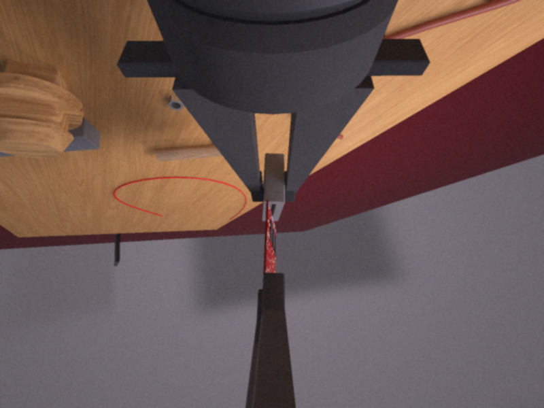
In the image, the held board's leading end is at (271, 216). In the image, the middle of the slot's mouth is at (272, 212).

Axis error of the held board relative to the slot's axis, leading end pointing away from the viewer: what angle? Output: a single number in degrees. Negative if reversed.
+14
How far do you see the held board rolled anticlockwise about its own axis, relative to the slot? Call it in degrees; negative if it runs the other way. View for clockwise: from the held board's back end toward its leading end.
+10
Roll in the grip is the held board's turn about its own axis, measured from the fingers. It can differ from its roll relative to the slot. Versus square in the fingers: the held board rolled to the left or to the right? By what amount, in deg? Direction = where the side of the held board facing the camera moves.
left, 14°
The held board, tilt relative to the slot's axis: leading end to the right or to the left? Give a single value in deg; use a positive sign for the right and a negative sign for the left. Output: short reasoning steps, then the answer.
Leading end at (271, 216)
30 mm back along its center line: (270, 254)
If it were straight, that would be at (271, 256)
The difference has a component of 0.6 px to the left
At about 1.38 px/mm, that's 0.6 / 1.38 = 0.4 mm
Its back end leans asin(0.4 / 30) = 1° that way, so its leading end points to the right
Final answer: +1
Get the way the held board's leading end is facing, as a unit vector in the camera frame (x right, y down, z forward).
[0.02, -0.85, 0.52]
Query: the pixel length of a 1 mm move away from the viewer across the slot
0.3
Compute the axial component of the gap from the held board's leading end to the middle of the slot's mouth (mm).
7.8 mm
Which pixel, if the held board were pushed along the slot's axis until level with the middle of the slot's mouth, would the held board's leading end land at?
(271, 207)
